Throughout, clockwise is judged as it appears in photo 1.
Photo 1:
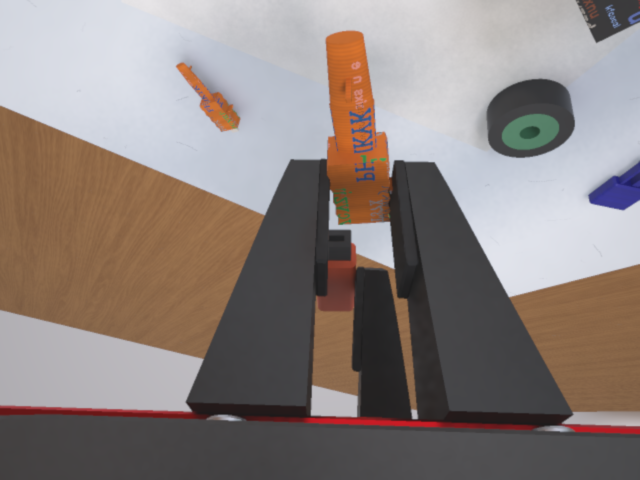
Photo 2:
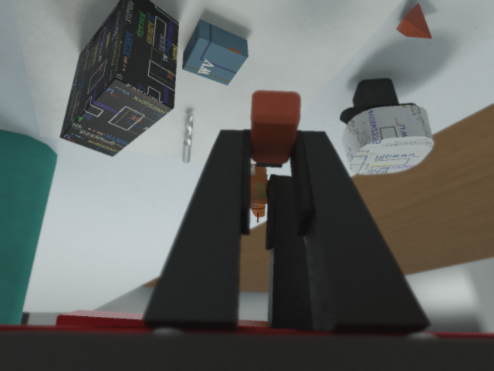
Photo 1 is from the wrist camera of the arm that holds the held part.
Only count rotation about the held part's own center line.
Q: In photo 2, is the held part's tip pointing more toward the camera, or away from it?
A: Toward
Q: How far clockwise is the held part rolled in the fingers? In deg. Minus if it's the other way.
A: -1
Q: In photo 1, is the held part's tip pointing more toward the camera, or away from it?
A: Away
